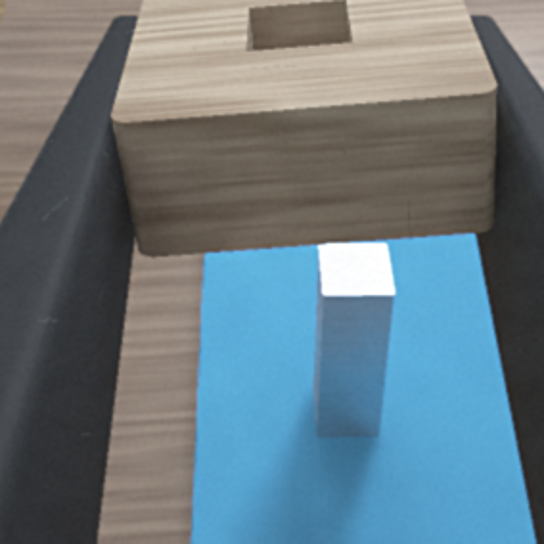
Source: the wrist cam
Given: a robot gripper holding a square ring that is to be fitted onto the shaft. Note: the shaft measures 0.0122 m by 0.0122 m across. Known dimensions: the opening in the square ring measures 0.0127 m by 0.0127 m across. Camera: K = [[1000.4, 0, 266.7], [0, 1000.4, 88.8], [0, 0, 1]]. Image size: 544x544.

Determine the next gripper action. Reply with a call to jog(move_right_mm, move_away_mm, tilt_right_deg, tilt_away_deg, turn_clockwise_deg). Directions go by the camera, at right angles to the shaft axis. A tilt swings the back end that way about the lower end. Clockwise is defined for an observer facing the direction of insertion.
jog(7.9, 23.1, 6, -6, -1)
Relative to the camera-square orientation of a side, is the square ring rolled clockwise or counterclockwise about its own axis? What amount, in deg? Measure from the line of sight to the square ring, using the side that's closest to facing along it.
Clockwise, 1°
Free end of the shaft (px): (355, 268)
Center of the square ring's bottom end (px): (309, 149)
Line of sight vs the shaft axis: 45°
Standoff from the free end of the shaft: 45.0 mm
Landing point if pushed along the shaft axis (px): (302, 370)
